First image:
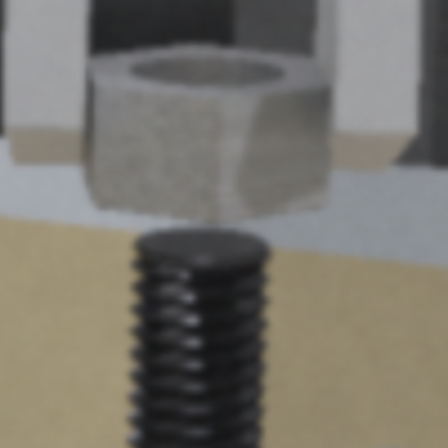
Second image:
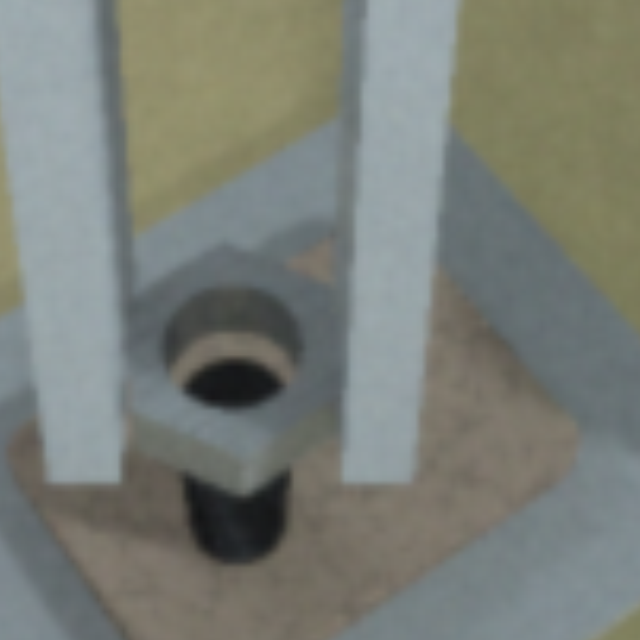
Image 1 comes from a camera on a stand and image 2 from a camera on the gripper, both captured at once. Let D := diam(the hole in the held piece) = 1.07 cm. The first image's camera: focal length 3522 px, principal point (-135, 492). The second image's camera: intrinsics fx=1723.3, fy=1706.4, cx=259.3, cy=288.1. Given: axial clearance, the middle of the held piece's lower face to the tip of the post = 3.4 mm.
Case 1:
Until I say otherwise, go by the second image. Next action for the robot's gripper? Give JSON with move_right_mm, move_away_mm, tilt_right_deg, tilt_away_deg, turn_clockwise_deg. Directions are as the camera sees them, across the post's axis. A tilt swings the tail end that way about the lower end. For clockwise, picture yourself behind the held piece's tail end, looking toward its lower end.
{"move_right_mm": 0.0, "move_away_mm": 0.0, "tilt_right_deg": 0, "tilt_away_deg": 0, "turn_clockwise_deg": 0}

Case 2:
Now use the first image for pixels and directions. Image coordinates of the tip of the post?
(201, 241)

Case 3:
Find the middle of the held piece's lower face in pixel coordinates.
(203, 193)

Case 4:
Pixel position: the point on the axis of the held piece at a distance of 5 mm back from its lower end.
(205, 122)

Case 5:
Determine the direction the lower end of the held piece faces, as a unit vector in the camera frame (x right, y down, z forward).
[0.00, 0.95, 0.31]

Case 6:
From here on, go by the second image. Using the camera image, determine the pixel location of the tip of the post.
(234, 408)

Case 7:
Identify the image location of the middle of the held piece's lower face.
(233, 391)

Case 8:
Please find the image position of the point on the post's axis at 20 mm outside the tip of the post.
(230, 297)

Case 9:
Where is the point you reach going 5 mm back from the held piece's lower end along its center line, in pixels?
(232, 365)

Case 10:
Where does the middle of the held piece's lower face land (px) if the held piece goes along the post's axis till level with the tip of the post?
(234, 408)

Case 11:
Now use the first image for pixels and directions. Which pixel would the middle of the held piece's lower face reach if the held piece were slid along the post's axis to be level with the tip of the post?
(201, 241)
